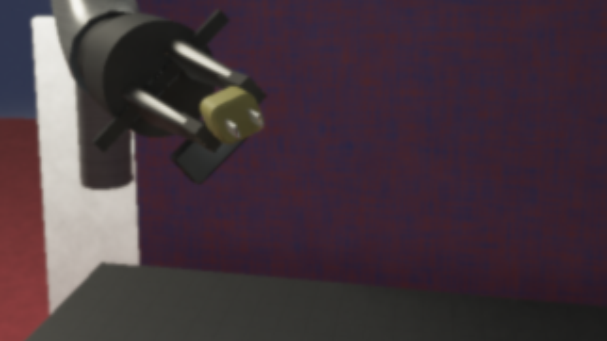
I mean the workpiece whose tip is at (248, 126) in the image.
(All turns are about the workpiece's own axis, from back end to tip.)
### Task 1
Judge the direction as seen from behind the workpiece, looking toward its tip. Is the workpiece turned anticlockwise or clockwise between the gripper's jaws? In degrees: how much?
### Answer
anticlockwise, 21.4°
